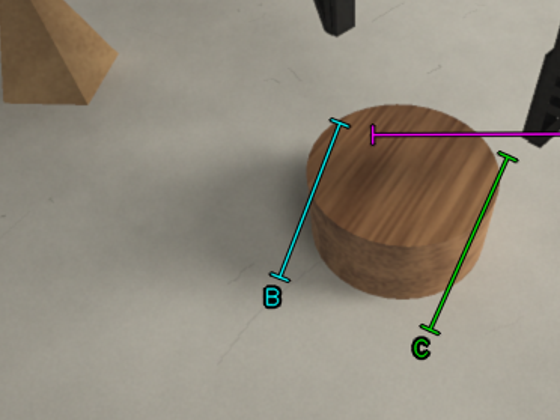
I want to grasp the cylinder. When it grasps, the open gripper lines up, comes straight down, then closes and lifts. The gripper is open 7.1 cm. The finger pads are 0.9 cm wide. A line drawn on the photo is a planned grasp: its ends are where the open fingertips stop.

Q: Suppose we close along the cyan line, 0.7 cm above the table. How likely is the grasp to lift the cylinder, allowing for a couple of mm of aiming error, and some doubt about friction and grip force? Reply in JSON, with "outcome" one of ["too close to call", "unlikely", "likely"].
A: {"outcome": "unlikely"}
